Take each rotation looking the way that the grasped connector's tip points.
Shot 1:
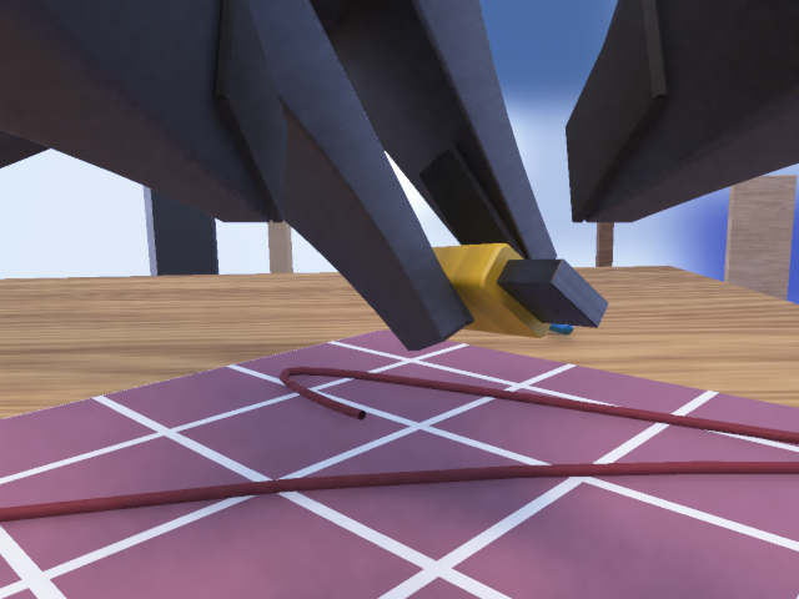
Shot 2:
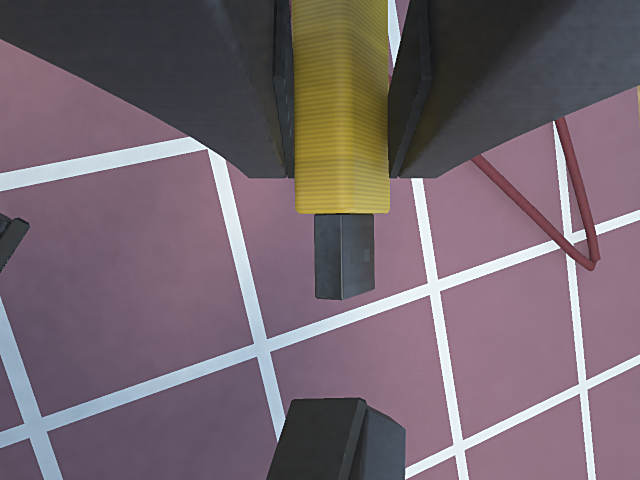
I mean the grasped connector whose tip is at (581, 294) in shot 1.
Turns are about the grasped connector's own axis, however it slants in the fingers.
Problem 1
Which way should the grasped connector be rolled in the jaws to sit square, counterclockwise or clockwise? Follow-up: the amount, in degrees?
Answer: counterclockwise, 27 degrees

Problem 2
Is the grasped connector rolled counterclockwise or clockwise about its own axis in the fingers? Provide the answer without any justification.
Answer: clockwise
